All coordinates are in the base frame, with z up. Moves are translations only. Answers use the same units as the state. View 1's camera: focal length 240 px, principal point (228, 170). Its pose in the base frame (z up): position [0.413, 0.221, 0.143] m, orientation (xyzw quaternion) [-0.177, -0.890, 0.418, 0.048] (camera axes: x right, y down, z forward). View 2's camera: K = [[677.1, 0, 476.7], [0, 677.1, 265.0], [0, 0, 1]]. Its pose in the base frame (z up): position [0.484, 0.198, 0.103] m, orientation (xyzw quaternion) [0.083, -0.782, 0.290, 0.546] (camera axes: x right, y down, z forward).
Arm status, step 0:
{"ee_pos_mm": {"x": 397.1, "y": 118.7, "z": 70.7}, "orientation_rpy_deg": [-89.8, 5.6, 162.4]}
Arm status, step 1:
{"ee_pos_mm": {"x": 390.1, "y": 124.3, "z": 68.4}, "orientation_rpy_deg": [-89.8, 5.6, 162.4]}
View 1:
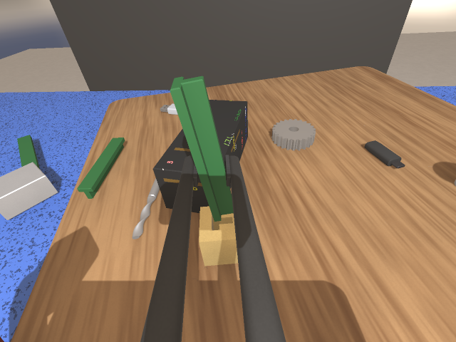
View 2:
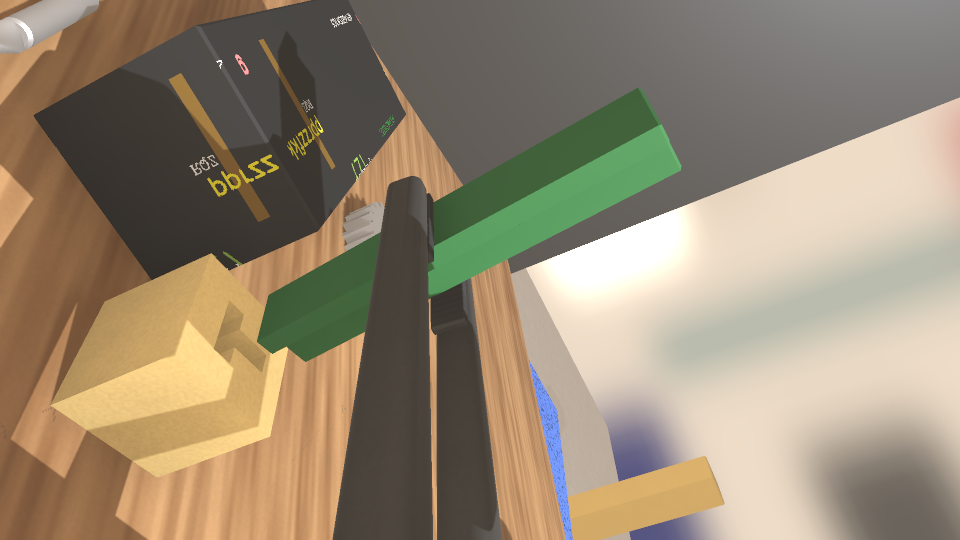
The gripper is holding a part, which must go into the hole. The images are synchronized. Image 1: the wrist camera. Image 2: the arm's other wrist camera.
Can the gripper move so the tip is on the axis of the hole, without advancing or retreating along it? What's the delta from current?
{"x": 2.0, "y": -0.6, "z": 0.0}
